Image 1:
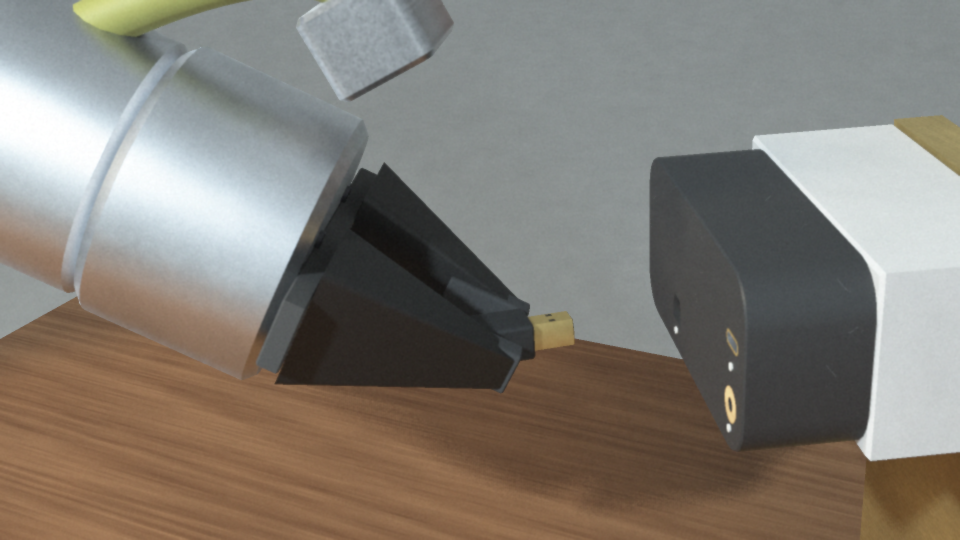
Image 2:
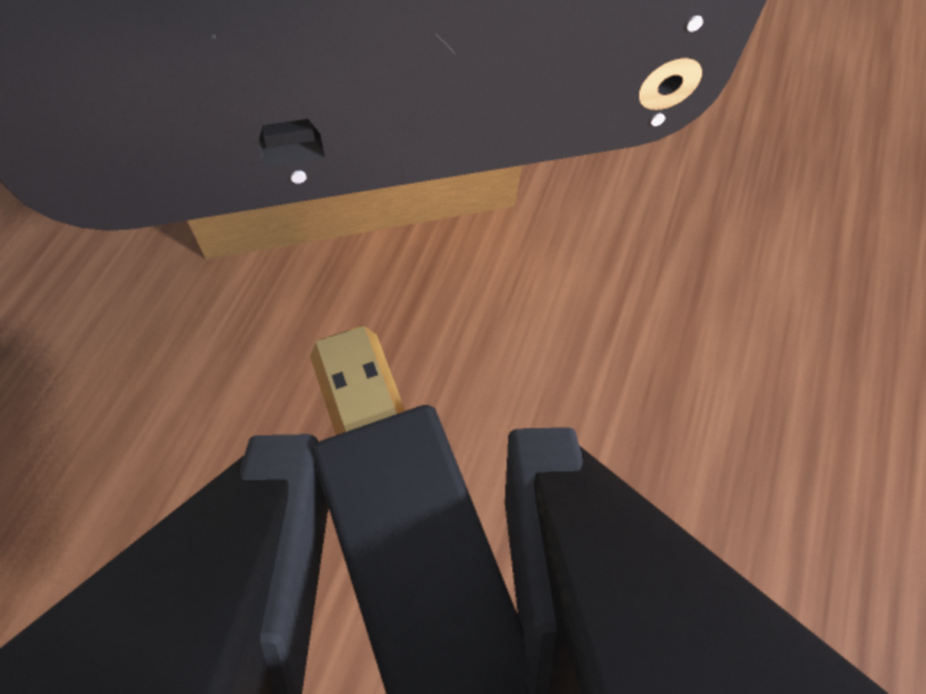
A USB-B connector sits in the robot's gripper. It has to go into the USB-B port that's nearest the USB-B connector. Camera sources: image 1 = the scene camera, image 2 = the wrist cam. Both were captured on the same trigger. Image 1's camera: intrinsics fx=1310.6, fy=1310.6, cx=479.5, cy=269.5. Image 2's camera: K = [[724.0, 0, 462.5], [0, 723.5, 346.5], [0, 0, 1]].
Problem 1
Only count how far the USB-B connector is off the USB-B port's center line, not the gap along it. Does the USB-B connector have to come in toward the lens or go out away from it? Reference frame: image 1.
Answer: out
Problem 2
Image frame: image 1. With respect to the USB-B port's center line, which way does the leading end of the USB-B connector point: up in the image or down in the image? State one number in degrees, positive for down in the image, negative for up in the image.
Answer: -3.3
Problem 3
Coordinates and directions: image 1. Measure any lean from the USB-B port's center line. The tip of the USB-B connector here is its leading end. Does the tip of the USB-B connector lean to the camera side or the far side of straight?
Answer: It leans to the far side, by 6.6°.
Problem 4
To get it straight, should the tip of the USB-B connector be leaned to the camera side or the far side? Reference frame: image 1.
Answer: Lean it 6.6° to the camera side.
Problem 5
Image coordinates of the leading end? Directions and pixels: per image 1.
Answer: [570, 326]
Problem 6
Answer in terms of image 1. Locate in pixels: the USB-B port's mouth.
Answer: [677, 309]
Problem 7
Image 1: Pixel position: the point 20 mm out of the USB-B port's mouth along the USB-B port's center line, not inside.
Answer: [606, 315]
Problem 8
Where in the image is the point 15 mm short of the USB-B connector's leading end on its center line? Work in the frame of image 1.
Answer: [518, 334]
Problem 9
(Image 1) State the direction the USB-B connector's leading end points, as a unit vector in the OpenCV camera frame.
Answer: [0.97, -0.14, 0.19]
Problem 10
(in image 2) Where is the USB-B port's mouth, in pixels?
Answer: [290, 142]
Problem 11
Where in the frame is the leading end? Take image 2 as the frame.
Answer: [343, 346]
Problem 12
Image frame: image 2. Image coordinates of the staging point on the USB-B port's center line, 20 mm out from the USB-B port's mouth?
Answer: [313, 266]
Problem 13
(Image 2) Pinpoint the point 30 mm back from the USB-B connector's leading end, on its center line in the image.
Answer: [432, 598]
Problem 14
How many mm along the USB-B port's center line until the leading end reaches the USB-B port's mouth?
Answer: 30.7 mm
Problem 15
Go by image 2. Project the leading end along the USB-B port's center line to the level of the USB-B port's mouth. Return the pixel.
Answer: [305, 149]
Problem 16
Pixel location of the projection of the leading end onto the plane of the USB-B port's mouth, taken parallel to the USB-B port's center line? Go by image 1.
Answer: [678, 316]
